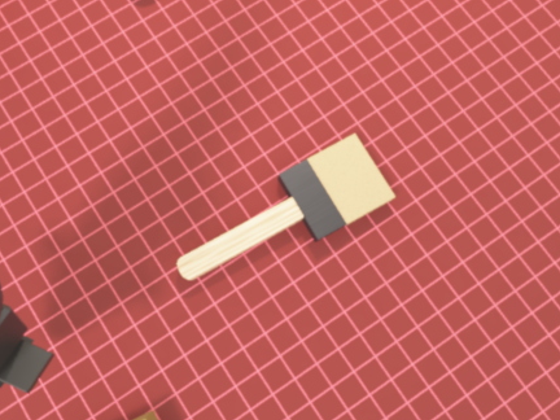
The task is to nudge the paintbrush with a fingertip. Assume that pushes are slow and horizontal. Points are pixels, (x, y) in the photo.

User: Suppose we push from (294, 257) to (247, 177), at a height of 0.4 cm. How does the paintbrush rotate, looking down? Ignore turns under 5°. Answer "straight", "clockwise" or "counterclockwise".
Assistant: clockwise
